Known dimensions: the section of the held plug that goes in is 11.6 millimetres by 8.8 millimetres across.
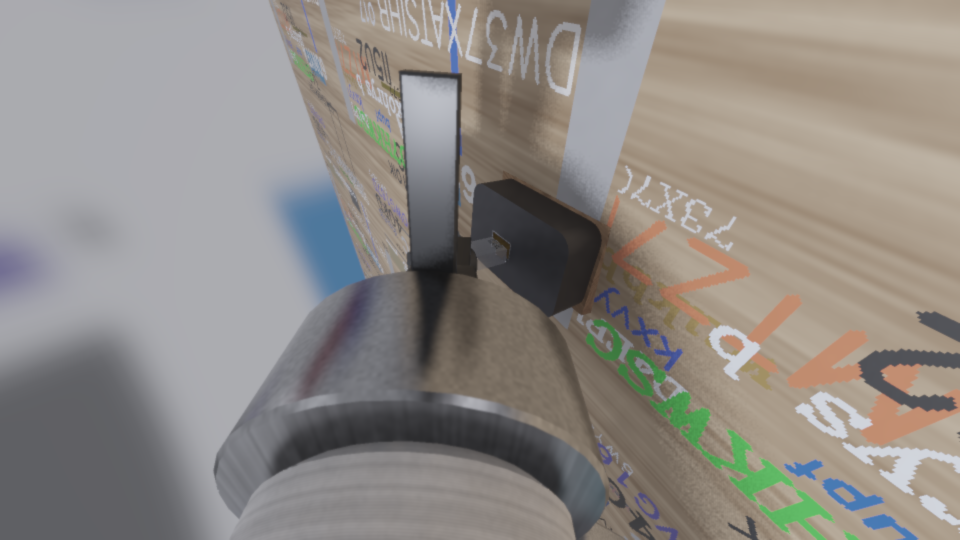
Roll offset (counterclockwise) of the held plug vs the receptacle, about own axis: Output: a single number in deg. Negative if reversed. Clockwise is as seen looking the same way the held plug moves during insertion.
2
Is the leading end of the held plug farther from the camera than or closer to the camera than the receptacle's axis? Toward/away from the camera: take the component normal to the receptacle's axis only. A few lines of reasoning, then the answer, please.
Leading end at (499, 249), receptacle at (500, 245)
Gap along the axis ≈ 0.5 mm
Pushed straight in, it lands at (500, 249)
Its miss has a component of 1.7 px farther from the camera
Scale that way ≈ 1.31 px/mm
Offset = 1.7 / 1.31 = 1.3 mm
=> farther
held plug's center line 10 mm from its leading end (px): (478, 254)
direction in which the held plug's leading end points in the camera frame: [0.86, -0.24, 0.44]
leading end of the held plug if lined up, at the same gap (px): (499, 245)
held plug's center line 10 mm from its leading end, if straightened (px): (479, 255)
